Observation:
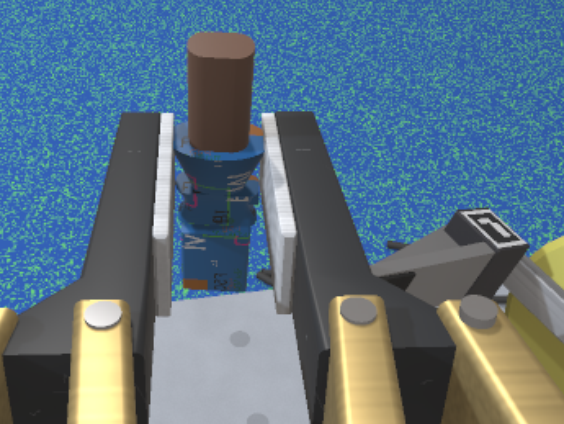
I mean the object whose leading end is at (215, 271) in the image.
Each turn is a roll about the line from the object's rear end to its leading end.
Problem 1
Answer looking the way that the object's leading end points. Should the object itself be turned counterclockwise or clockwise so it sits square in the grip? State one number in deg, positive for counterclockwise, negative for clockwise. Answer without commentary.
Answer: +5

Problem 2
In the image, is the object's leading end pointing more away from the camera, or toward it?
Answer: away
